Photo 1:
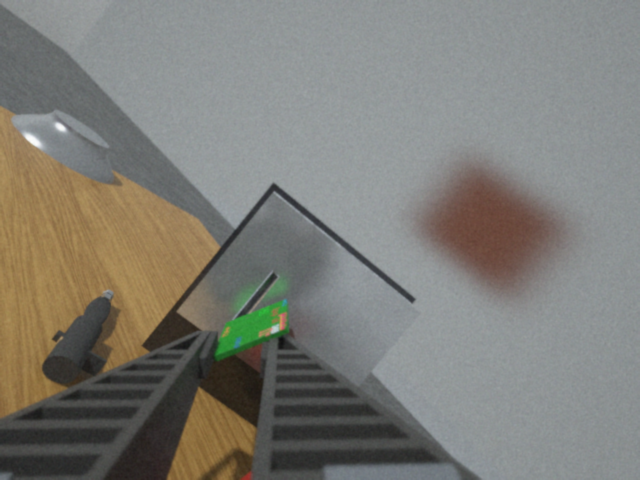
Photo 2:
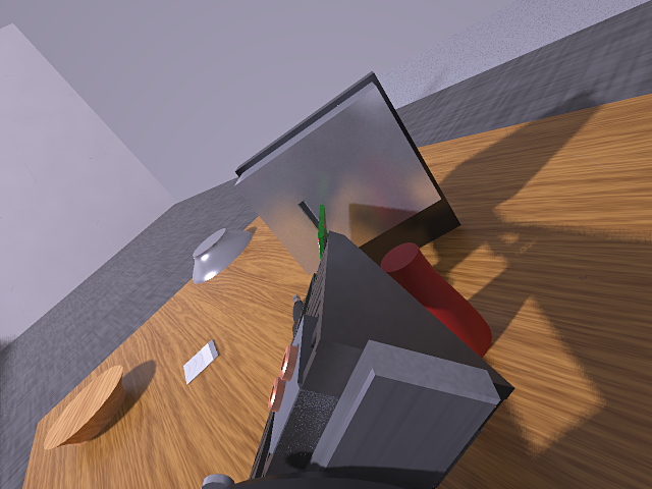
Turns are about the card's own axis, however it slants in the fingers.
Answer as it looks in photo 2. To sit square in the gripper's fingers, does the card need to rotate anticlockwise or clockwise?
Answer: Clockwise
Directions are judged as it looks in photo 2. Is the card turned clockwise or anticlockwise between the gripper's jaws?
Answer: Anticlockwise
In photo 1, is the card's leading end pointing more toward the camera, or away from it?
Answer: Away
